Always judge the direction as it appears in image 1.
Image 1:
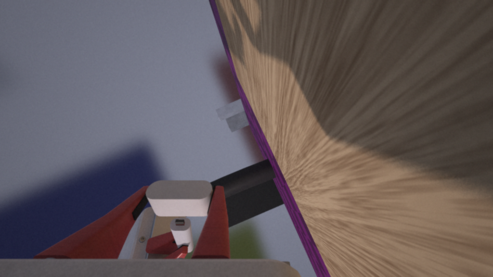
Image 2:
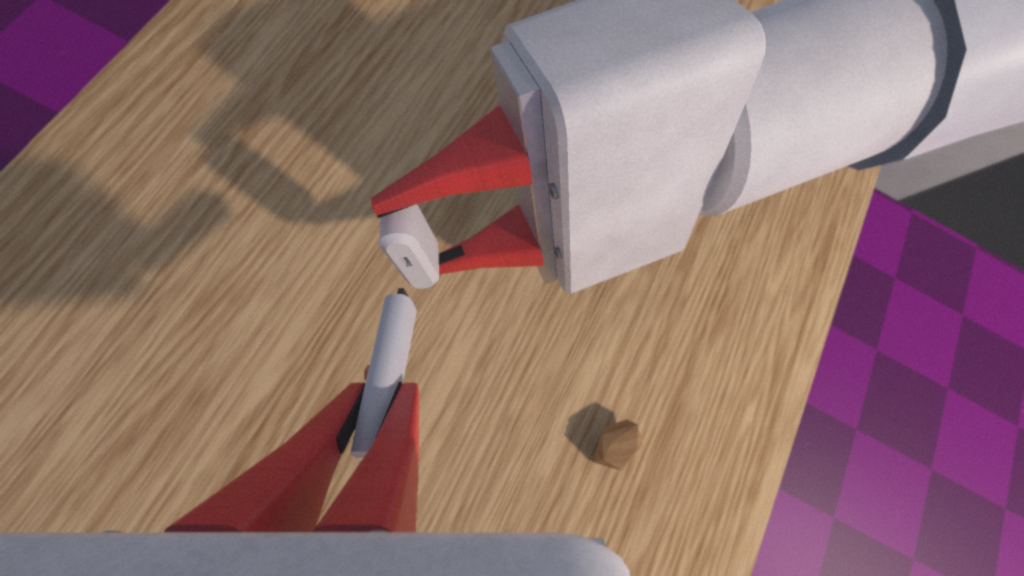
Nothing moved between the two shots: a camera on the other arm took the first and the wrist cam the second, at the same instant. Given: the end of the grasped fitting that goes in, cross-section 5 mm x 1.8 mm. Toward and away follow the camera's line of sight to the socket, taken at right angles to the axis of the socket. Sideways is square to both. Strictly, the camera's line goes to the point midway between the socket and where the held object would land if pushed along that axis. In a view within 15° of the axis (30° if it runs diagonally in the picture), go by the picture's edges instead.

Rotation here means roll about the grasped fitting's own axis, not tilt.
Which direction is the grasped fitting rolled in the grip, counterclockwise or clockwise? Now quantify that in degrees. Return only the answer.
Clockwise, 5°
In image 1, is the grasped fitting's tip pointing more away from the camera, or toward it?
Toward
